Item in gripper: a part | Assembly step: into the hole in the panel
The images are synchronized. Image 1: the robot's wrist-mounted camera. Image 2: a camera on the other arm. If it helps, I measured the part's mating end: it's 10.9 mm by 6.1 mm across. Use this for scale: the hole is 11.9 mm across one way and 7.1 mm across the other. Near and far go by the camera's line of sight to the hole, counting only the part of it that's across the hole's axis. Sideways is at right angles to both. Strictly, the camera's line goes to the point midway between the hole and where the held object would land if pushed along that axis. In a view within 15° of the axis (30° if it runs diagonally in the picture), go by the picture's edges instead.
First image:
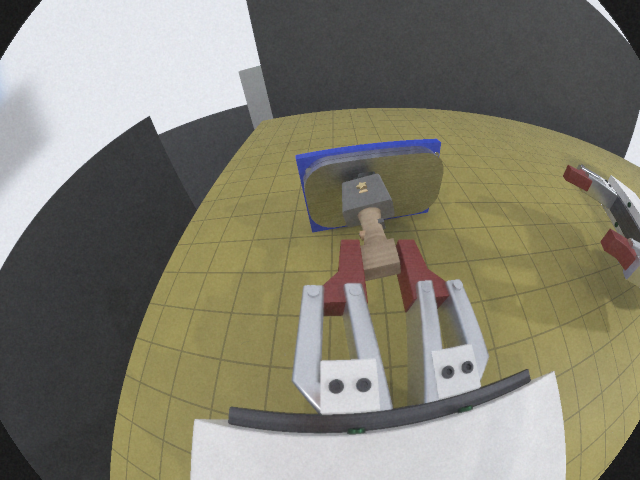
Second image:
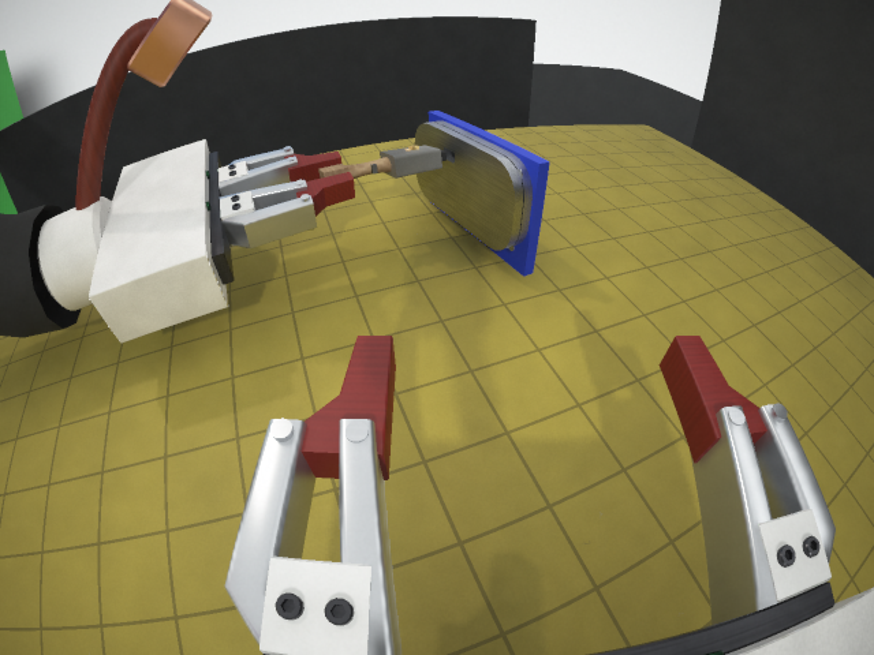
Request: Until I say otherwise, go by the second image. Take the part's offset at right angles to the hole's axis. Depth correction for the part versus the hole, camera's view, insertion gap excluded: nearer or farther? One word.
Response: nearer
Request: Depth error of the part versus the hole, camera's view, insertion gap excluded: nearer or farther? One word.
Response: farther
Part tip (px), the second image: (442, 154)
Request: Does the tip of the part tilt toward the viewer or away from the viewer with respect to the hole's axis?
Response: Toward
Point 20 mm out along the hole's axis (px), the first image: (375, 193)
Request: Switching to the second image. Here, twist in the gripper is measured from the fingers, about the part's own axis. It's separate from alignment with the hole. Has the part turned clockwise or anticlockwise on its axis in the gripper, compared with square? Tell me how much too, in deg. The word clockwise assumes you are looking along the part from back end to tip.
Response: Anticlockwise, 20 deg
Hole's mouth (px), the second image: (449, 155)
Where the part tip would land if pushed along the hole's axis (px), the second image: (444, 154)
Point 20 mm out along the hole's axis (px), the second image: (419, 161)
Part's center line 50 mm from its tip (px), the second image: (360, 169)
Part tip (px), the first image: (360, 180)
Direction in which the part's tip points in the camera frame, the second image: [0.92, -0.29, 0.28]
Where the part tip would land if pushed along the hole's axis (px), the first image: (360, 178)
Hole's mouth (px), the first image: (366, 176)
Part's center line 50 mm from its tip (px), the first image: (374, 235)
